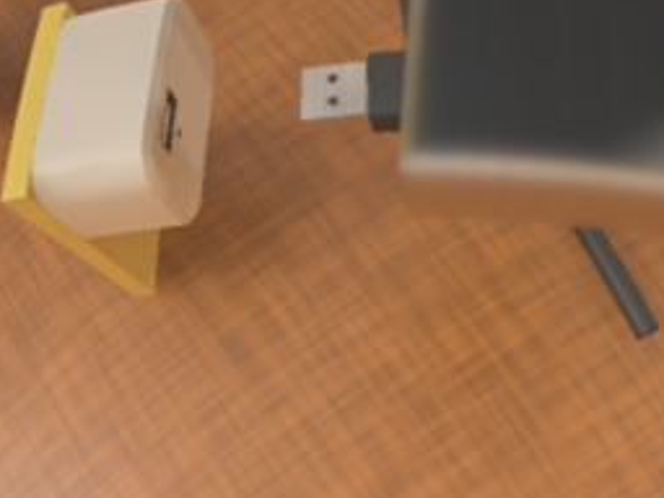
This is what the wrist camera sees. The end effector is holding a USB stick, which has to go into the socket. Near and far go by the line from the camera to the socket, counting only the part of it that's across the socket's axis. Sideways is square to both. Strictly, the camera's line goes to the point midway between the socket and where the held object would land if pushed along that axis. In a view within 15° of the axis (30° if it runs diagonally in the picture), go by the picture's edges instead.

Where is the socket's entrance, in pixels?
[168, 120]
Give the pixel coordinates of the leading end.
[303, 99]
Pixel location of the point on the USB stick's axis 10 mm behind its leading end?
[358, 93]
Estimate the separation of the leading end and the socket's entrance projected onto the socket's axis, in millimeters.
26.3
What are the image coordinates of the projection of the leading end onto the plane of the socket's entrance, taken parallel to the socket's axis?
[168, 116]
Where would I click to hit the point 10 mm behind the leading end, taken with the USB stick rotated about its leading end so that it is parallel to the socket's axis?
[358, 96]
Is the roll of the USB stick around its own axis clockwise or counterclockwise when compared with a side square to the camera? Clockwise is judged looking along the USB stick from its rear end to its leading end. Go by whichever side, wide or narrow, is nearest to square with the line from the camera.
clockwise
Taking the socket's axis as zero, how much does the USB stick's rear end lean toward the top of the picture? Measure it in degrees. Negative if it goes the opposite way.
2.5
